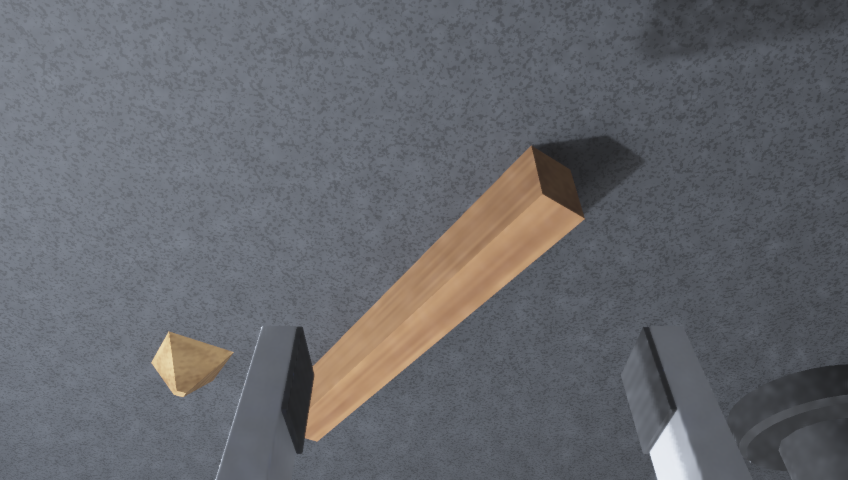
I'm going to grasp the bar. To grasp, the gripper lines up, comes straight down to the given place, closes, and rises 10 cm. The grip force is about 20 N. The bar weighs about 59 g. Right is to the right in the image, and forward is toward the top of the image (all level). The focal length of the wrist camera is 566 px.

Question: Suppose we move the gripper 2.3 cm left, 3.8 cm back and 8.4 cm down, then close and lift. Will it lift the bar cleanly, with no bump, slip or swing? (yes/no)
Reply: no
